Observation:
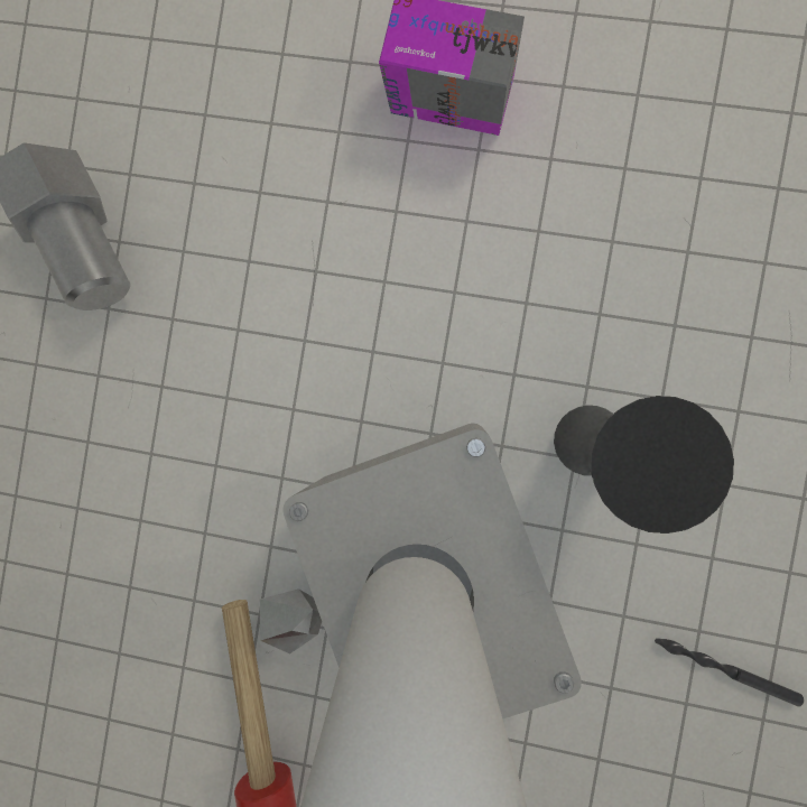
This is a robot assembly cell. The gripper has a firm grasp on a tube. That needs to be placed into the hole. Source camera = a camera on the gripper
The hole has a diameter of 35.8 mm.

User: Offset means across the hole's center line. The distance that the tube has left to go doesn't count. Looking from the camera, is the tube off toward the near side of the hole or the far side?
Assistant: Far side
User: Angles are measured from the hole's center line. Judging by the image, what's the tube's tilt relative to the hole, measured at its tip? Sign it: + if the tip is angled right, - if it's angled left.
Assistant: -5°
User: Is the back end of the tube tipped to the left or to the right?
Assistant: right
